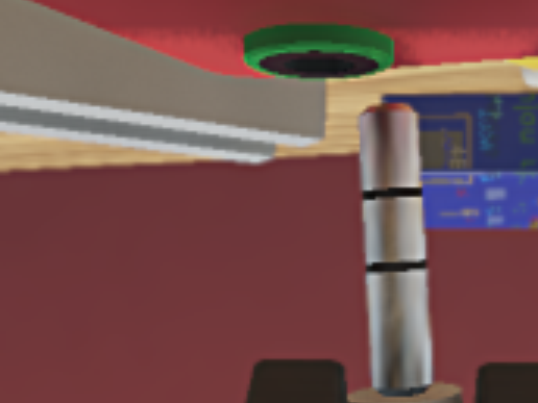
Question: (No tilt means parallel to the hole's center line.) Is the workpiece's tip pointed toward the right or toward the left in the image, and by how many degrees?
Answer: Toward the left, 2°
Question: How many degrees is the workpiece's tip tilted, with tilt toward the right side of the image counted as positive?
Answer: -2°
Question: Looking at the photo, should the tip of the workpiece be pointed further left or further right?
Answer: It should be pointed further right.
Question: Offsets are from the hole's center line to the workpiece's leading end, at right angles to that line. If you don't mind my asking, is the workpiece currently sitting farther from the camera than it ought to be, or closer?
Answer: farther
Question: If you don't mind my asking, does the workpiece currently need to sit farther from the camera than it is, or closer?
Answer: closer
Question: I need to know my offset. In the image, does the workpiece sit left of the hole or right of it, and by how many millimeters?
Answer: Right of it, 6.9 mm
